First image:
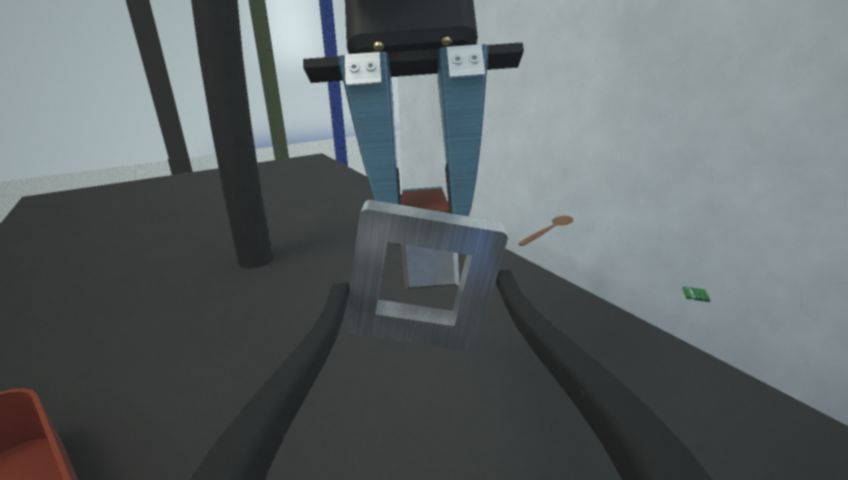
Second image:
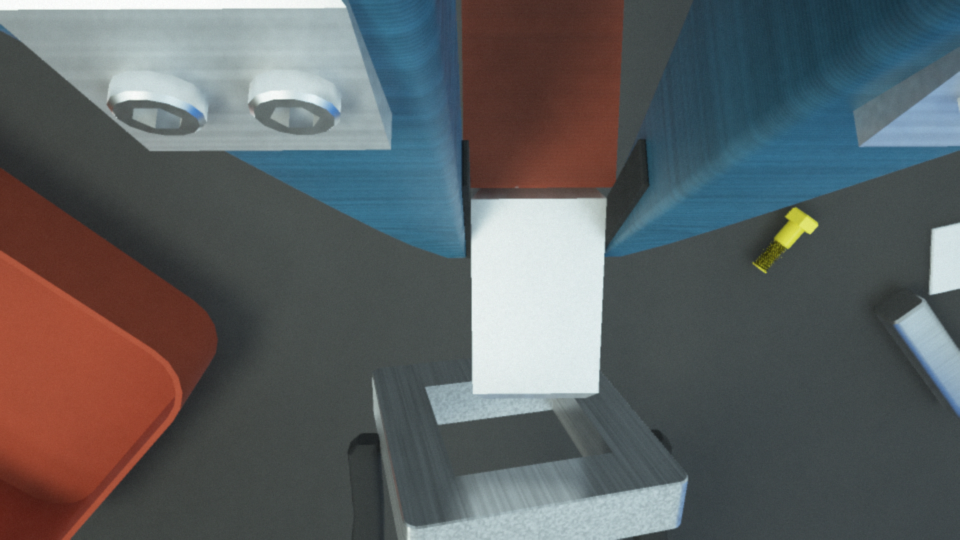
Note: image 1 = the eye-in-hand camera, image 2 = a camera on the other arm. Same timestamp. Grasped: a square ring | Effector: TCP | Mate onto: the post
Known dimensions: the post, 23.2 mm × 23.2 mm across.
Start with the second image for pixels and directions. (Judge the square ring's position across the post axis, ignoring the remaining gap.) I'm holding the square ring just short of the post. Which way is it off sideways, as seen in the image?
Left.
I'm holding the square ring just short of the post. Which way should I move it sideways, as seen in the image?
Right.
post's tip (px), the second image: [530, 377]
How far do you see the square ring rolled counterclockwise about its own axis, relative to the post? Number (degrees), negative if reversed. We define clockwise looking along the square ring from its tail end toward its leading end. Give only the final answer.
-14
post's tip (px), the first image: [430, 263]
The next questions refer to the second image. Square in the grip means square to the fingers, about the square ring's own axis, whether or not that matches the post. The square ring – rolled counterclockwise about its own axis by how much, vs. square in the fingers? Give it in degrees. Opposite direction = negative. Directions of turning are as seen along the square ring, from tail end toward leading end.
-14
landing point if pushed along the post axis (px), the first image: [421, 264]
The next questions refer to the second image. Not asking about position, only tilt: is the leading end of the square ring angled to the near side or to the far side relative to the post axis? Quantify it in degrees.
6° to the near side
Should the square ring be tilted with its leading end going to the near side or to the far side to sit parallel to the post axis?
far side
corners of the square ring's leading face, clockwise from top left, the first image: [364, 198], [504, 222], [472, 336], [348, 317]
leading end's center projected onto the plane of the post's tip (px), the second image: [512, 377]
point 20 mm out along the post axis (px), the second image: [529, 465]
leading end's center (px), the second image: [511, 417]
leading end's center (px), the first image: [422, 272]
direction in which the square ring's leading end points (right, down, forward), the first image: [0.00, -0.39, 0.92]
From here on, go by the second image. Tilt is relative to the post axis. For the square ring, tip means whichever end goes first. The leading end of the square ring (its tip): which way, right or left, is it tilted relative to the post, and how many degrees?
Right, 2°
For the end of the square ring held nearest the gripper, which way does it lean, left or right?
left
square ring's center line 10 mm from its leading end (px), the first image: [422, 285]
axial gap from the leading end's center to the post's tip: 8.9 mm
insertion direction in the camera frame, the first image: [-0.02, -0.28, 0.96]
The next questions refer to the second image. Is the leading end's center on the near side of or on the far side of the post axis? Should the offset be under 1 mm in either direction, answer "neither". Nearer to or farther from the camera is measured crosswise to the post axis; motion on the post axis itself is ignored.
neither
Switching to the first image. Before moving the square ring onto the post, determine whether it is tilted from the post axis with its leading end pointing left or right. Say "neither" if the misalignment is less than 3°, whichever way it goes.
neither
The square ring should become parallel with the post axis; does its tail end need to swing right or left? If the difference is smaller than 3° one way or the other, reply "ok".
ok
